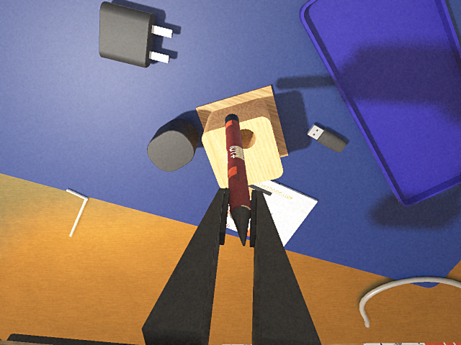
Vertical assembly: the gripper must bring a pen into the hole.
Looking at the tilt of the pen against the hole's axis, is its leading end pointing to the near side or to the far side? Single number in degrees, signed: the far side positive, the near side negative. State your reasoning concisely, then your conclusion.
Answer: If it were straight, the pen would be seen about 20° from end-on
It's seen about 24° from end-on
Its tail end leans 24 - 20 = 4° to the far side, so its leading end points to the near side
Answer: -4
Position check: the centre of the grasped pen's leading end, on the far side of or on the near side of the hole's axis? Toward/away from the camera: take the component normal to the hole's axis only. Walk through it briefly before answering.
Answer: Leading end at (231, 119), hole at (244, 139)
Gap along the axis ≈ 18.2 mm
Pushed straight in, it lands at (232, 112)
Its miss has a component of 26.1 px to the near side
Scale that way ≈ 1.12 px/mm
Offset = 26.1 / 1.12 = 23.3 mm
Answer: Near side
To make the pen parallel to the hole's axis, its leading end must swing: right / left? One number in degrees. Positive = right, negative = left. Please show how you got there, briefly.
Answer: Leading end at (231, 119)
50 mm back along its center line: (234, 151)
If it were straight, that would be at (229, 146)
The difference has a component of 6.1 px right
At about 1.56 px/mm, that's 6.1 / 1.56 = 3.9 mm
Its tail end leans asin(3.9 / 50) = 4° that way, so its leading end points left
Answer: +4
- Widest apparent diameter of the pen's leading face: 11 px
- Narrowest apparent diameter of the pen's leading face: 11 px
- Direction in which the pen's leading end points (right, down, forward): [-0.04, -0.55, 0.83]
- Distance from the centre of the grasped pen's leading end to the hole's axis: 26.0 mm
